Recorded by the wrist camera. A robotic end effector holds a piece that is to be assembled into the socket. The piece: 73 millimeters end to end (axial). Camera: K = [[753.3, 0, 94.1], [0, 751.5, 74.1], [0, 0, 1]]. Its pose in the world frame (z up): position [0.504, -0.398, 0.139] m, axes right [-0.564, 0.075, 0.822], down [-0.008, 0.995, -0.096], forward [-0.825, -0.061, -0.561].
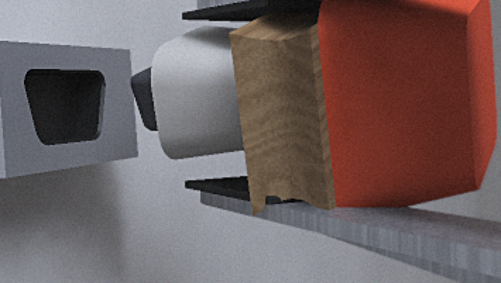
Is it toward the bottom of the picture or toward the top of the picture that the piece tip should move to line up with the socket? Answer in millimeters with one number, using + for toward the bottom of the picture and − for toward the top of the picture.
1.9
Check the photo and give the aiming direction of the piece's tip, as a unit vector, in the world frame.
[0.00, -0.07, -1.00]
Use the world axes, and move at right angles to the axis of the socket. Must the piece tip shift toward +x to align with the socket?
yes
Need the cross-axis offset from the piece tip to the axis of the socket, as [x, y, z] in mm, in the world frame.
[9.9, 2.2, 0.0]
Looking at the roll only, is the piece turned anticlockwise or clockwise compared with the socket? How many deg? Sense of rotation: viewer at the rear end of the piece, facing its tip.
anticlockwise, 15°
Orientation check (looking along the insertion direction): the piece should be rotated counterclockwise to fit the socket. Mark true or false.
False
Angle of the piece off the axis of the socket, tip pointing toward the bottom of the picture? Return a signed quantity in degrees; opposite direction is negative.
-4
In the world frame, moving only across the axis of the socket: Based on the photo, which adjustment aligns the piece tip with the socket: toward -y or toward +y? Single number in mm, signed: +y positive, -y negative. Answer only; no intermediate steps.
2.2
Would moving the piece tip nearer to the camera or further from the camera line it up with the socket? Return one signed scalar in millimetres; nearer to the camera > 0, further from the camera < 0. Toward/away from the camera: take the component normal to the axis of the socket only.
10.0
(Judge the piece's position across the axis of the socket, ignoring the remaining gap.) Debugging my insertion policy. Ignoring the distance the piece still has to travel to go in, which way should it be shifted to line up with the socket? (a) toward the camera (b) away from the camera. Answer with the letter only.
a
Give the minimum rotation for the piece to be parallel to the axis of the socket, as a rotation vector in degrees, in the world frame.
[4, 0, 0]
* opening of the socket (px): [69, 106]
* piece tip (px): [163, 89]
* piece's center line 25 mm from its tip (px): [256, 88]
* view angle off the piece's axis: 61°
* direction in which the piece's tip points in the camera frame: [-0.83, 0.02, 0.56]
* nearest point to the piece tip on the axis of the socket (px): [144, 99]
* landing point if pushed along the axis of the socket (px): [90, 96]
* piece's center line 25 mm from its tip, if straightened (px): [256, 80]
